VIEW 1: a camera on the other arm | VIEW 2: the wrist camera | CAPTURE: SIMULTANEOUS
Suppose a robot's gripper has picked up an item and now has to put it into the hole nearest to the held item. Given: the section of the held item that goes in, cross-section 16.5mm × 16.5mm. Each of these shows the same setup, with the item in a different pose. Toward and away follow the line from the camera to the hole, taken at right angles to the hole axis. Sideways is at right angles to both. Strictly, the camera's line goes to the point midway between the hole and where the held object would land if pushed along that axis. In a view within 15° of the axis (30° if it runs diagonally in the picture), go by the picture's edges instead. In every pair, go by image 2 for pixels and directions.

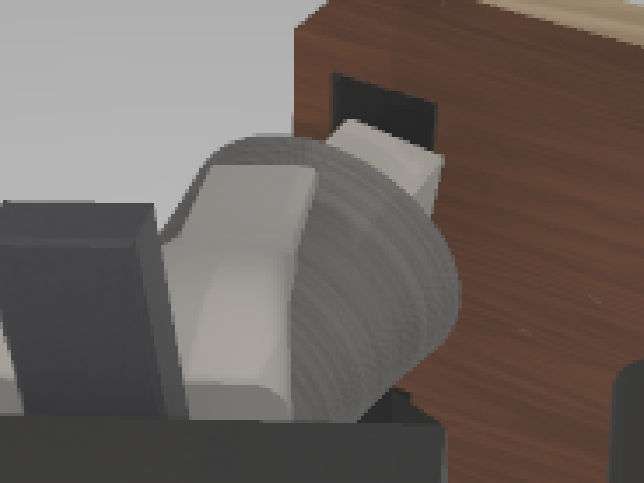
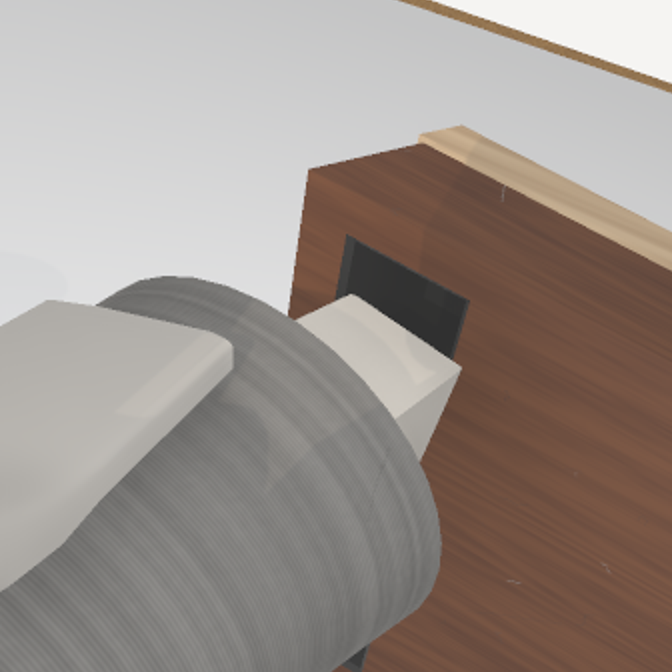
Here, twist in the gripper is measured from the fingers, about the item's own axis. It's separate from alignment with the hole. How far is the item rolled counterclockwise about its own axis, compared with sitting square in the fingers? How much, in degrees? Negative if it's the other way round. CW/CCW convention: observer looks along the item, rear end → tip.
-13.2

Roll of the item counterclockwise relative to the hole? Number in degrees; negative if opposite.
-6.3

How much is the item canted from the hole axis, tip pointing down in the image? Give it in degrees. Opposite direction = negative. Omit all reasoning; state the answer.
0.0
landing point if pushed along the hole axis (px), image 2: [413, 363]
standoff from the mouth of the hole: 4.9 mm

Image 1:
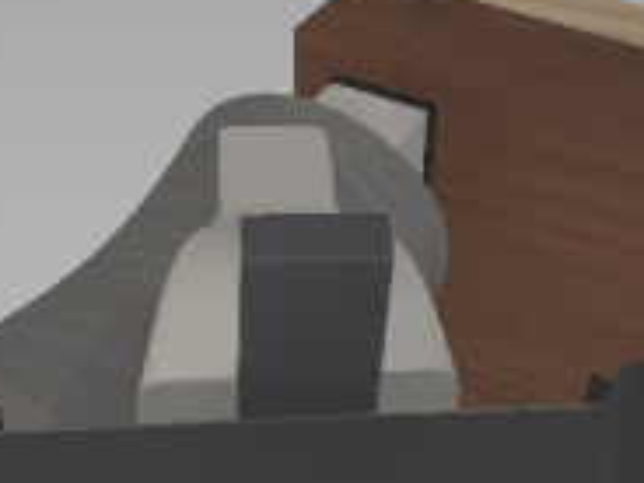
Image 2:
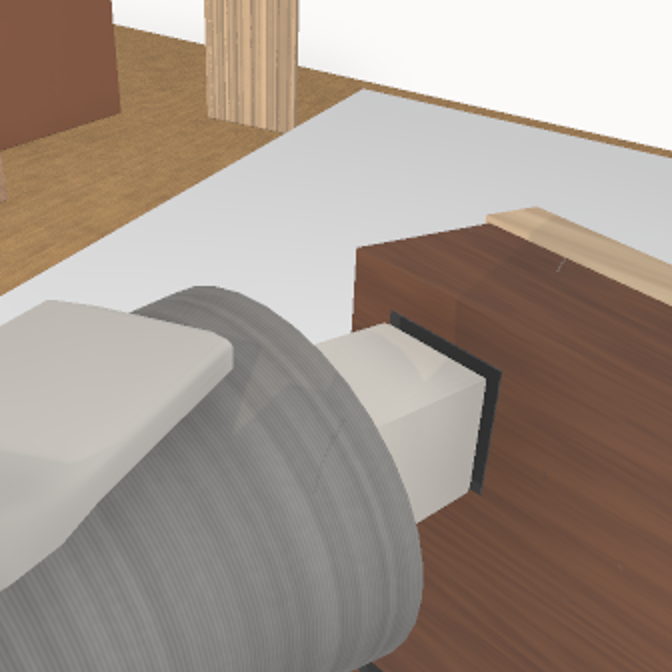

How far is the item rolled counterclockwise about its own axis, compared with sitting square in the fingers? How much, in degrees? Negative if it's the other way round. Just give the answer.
+1.9

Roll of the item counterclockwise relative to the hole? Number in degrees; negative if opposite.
0.0

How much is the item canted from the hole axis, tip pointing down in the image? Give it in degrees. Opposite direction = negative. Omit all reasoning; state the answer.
-0.3
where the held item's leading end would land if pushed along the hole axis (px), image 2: [436, 403]
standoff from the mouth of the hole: 0.8 mm

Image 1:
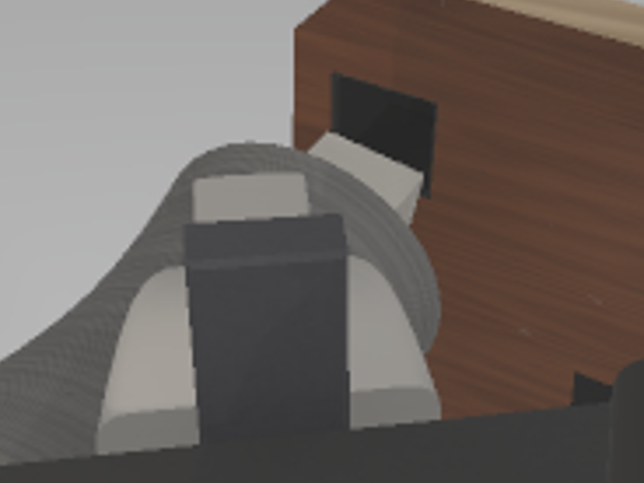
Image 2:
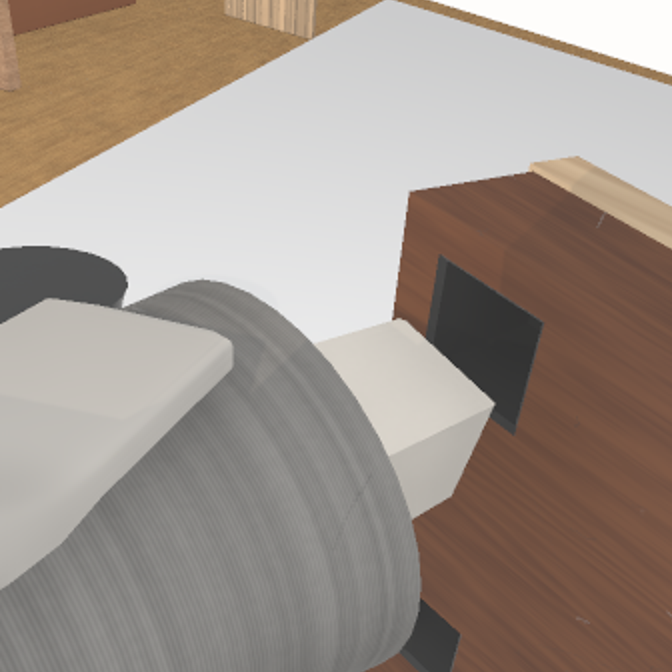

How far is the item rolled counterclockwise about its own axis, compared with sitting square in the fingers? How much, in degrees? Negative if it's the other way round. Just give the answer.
-12.9

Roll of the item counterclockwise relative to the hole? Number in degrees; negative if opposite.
-8.9

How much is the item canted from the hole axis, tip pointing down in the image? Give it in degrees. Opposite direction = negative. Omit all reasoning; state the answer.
+1.2
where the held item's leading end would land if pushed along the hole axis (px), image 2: [484, 382]
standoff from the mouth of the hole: 9.4 mm

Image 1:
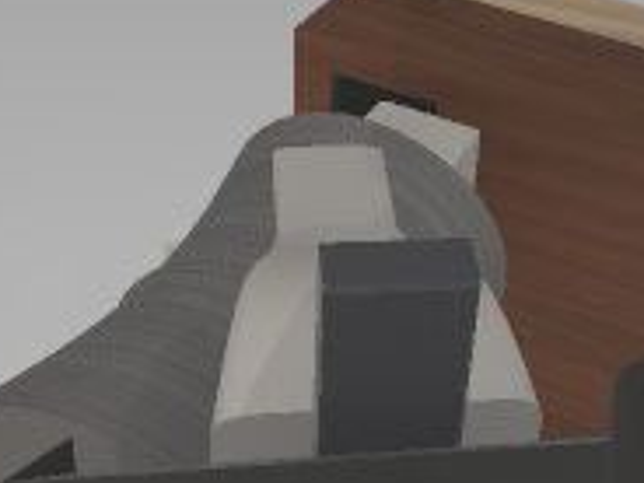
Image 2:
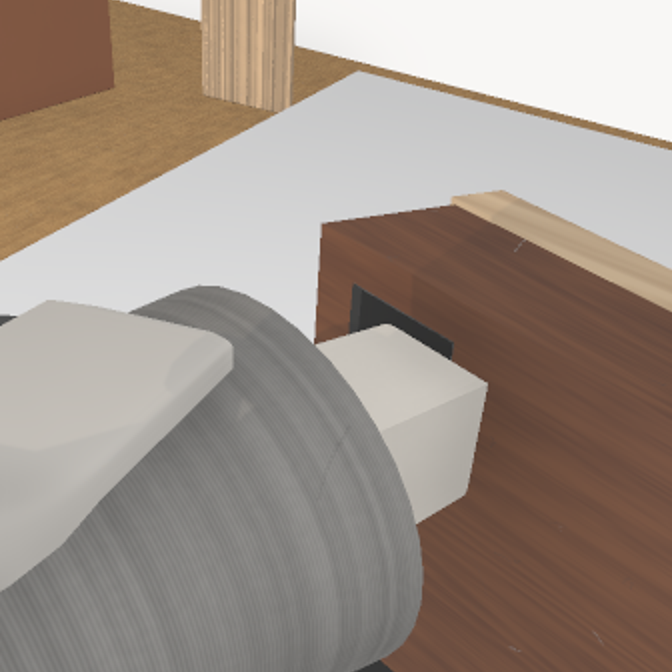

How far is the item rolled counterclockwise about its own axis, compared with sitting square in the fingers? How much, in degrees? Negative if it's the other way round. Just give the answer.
0.0

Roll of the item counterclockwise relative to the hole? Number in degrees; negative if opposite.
-0.2

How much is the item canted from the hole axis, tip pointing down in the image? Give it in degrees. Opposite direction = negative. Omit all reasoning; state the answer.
0.0
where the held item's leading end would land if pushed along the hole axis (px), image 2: [446, 401]
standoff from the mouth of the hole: 2.6 mm
